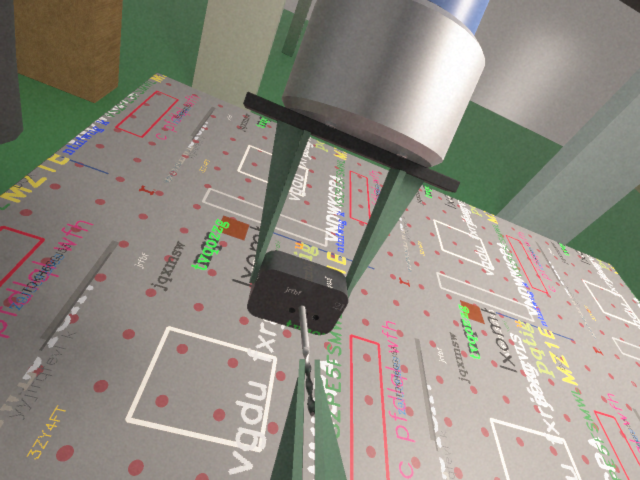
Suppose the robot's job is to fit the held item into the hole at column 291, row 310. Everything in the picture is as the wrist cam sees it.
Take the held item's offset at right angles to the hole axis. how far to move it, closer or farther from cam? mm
farther, 6.9 mm
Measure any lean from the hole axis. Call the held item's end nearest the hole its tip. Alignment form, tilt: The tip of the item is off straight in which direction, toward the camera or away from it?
The tip is off straight by 5° toward the camera.
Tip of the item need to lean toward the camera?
No
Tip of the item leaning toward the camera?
Yes
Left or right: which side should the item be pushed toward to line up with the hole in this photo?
left
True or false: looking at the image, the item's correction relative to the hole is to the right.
False
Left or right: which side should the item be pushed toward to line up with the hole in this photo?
left
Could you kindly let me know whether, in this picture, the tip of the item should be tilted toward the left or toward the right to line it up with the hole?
The tip should be tilted toward the right.
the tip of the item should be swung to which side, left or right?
right
